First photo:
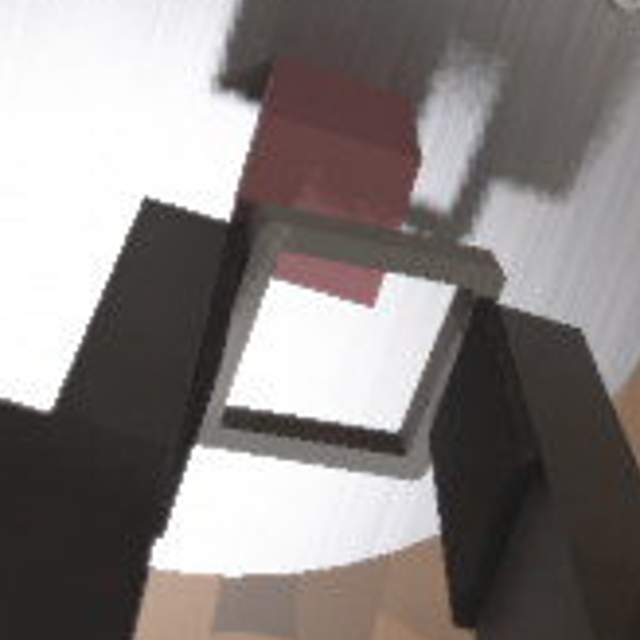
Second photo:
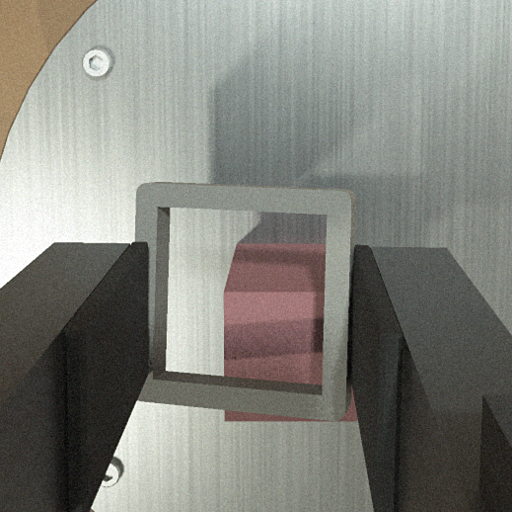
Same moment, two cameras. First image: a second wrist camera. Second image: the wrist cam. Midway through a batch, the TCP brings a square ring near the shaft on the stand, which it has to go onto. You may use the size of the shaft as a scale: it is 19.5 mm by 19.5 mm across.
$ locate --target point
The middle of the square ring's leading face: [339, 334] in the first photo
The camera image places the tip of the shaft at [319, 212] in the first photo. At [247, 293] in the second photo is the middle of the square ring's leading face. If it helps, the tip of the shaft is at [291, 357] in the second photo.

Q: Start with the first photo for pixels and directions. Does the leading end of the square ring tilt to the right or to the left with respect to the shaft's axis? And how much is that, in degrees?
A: left, 11°

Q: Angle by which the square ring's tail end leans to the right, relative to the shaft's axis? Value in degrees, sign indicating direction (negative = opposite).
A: 11

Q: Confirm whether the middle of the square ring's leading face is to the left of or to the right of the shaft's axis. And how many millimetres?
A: right, 2.5 mm

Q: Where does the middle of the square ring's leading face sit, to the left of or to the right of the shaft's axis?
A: right

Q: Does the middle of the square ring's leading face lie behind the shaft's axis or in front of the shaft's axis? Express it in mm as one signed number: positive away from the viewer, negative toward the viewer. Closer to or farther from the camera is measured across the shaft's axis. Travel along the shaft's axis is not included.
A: 12.6

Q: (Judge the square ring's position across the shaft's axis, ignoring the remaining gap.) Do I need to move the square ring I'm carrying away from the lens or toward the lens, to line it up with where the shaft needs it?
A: I need to move it toward the lens.

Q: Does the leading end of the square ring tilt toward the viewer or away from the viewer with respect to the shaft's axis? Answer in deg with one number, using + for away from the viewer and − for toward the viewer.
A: -10

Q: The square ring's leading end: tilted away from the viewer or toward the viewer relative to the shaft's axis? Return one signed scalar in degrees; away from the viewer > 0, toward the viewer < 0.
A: -10
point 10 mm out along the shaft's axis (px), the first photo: [318, 241]
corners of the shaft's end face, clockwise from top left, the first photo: [264, 112], [423, 160], [373, 309], [218, 263]
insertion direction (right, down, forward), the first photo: [0.00, -0.19, 0.98]
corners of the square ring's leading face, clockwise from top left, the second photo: [150, 181], [357, 189], [351, 411], [144, 391]
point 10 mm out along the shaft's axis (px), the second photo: [291, 383]
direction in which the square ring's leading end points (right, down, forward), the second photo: [0.23, 0.00, 0.97]
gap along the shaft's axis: 6.4 mm
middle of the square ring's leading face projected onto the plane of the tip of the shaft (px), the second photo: [250, 280]
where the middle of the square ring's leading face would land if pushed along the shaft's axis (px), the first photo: [339, 312]
